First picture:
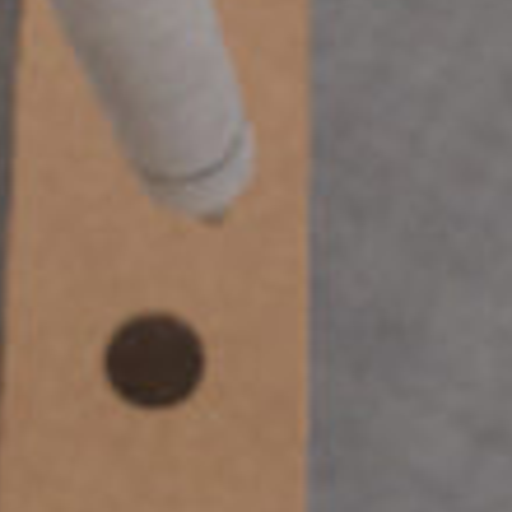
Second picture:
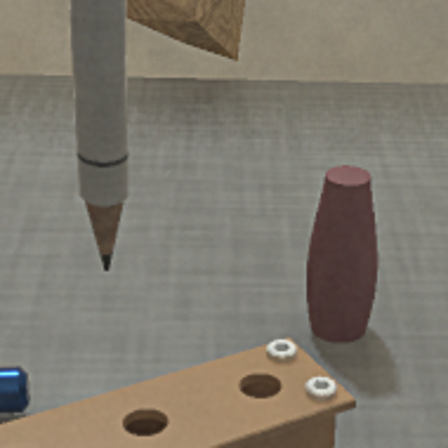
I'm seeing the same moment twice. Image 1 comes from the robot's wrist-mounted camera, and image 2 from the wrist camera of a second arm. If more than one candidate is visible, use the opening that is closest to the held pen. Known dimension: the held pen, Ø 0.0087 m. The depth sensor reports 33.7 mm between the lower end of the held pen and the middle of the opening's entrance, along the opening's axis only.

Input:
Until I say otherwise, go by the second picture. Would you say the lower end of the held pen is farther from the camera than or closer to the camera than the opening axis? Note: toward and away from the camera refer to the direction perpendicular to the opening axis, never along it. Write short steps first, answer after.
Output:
The second picture: leading end at (106, 269), opening at (145, 422)
The first picture: leading end at (217, 221), opening at (154, 359)
Let g be the gap along the axis, d the offset away from the second picture's camera, and s the offset to the right in the second picture
s ≈ -5.2 mm
In the second picture it looks 28.9 mm out along the axis: 0.8 g + 0.6 d + 0.01 s = 28.9
In the first picture it looks 5.5 mm across the axis (right is positive): 0.89 d - 0.46 s = 5.5
Solving: g = 33.6 mm, d = 3.5 mm
Answer: farther

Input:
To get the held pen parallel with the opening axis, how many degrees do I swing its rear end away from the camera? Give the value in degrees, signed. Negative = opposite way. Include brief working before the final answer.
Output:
If it were straight, the held pen would be seen about 60° from end-on
It's seen about 54° from end-on
Its rear end leans 60 - 54 = 6° closer to the camera, so its leading end points farther from the camera
Answer: 6

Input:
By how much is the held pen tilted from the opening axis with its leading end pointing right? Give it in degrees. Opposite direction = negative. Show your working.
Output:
Leading end at (106, 269)
30 mm back along its center line: (101, 122)
If it were straight, that would be at (93, 113)
The difference has a component of 7.3 px right
At about 6.03 px/mm, that's 7.3 / 6.03 = 1.2 mm
Its rear end leans asin(1.2 / 30) = 2° that way, so its leading end points left
Answer: -2

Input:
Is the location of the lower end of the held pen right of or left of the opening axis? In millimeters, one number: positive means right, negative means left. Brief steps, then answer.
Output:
Leading end at (106, 269), opening at (145, 422)
Gap along the axis ≈ 33.7 mm
Pushed straight in, it lands at (118, 413)
Its miss has a component of 26.0 px left
Scale that way ≈ 4.97 px/mm
Offset = 26.0 / 4.97 = 5.2 mm
Answer: -5.2
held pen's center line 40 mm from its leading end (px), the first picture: (145, 36)
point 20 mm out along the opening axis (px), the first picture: (150, 307)
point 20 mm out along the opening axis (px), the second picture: (140, 339)
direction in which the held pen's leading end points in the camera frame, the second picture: [-0.11, 0.71, 0.70]
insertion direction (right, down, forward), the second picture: [-0.05, 0.78, 0.62]
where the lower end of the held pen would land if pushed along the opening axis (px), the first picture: (213, 323)
